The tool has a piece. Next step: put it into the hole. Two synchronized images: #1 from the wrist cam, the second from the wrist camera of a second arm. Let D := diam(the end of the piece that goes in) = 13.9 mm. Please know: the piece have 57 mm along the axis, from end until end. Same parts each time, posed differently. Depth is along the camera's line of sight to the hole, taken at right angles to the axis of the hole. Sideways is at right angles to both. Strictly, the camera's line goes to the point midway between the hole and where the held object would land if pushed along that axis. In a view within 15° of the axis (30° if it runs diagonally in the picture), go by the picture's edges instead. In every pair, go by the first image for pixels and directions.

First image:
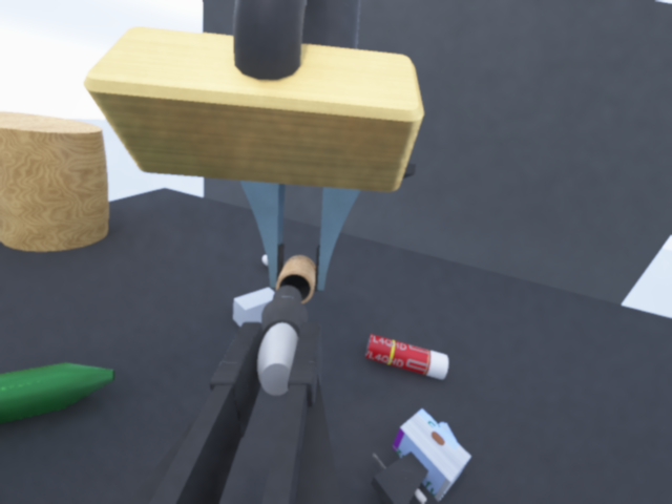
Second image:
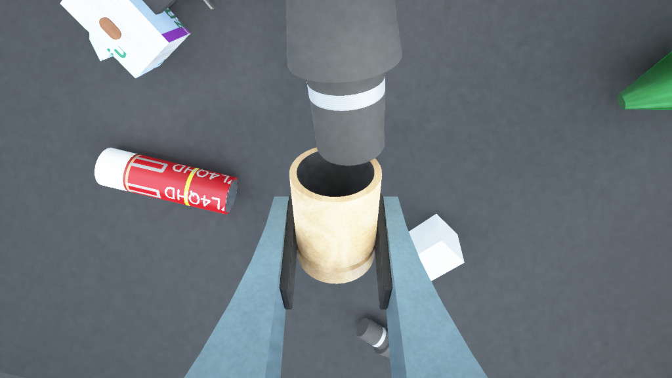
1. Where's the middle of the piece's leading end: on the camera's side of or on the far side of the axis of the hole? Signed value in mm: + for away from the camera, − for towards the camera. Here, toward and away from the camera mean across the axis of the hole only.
4.5
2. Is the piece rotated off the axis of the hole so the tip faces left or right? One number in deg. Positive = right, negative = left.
-5
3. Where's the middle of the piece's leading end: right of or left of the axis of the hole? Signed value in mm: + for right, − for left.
-2.1
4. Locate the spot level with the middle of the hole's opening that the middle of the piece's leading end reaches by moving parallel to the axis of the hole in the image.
[288, 295]

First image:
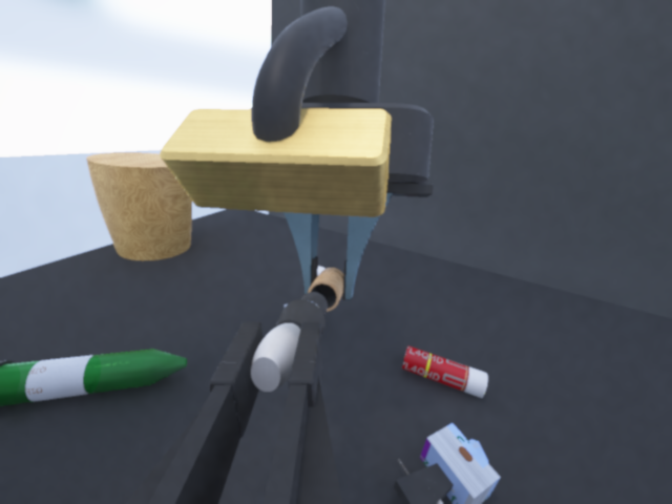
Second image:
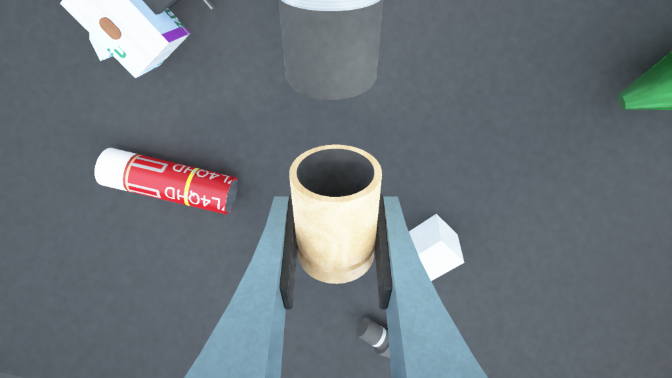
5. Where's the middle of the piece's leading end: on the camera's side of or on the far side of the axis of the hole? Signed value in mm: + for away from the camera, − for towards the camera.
-5.0
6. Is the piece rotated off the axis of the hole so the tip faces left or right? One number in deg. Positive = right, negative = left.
2
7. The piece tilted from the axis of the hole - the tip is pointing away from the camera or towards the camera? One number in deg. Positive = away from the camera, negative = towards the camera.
2
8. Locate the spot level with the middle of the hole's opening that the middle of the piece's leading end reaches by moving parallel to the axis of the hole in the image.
[324, 287]
